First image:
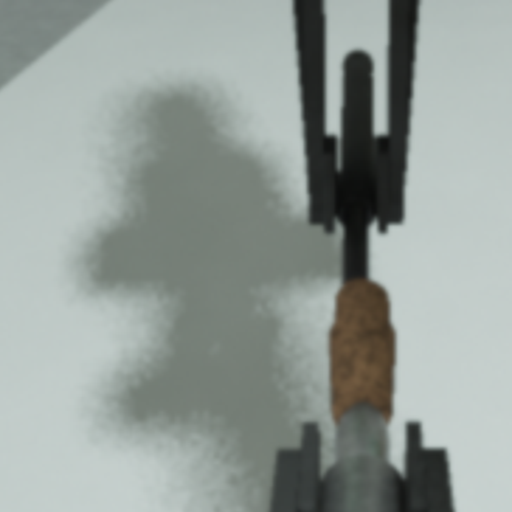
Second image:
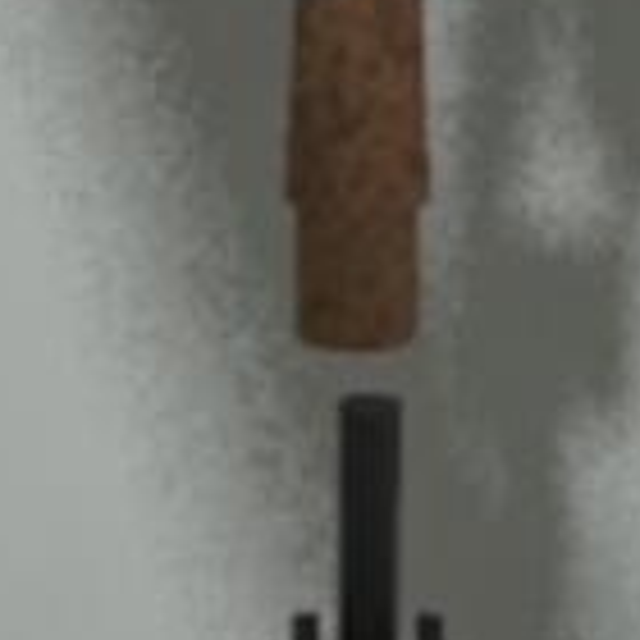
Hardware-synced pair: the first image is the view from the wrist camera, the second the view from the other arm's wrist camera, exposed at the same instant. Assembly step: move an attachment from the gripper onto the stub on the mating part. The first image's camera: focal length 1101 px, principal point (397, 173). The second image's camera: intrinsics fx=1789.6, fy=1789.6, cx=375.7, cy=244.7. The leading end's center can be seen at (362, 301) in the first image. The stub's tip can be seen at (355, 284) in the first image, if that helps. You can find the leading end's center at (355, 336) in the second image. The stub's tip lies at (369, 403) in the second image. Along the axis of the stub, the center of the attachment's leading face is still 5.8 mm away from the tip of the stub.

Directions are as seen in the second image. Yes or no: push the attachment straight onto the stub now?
No. Shift the attachment 0.12 cm right. Then slide it straight on.
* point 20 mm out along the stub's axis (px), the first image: (355, 347)
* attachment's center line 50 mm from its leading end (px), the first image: (362, 496)
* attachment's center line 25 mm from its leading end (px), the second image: (358, 34)
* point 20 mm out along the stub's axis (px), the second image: (372, 168)
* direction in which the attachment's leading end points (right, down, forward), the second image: [-0.01, 0.97, 0.24]
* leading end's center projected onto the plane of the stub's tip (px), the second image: (355, 403)
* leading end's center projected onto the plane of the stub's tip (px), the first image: (362, 283)
